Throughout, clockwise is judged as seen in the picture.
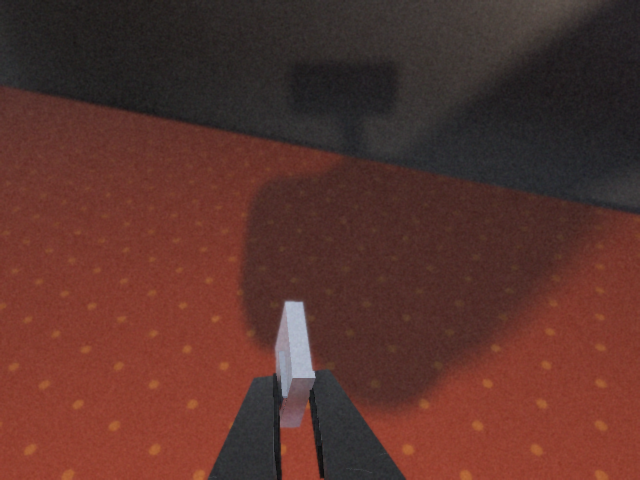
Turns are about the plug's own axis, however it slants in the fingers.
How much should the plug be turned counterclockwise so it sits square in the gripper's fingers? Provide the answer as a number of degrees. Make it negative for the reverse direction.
12.2
